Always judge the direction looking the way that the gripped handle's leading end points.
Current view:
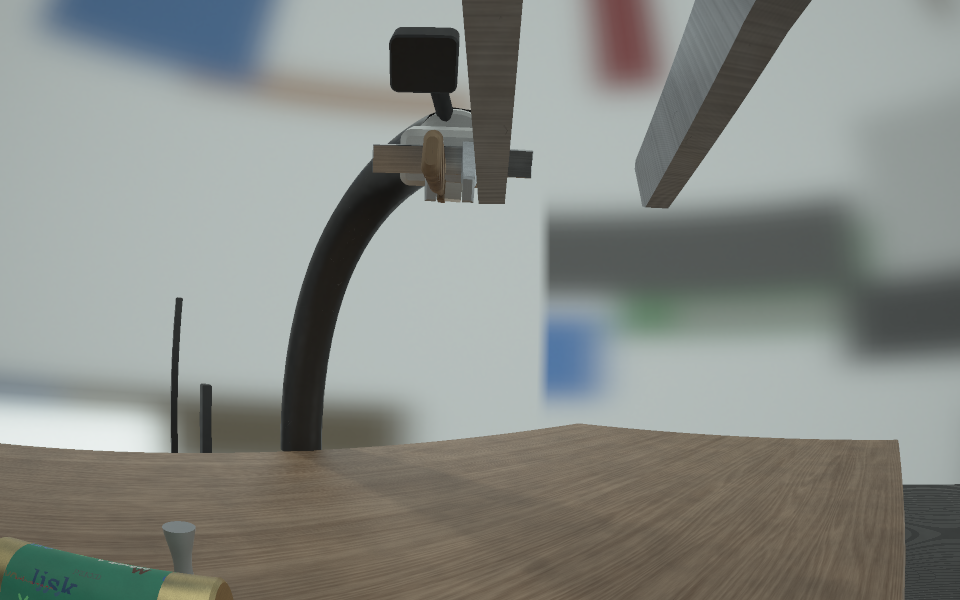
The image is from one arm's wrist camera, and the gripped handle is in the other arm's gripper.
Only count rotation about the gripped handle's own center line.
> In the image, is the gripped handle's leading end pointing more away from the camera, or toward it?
toward
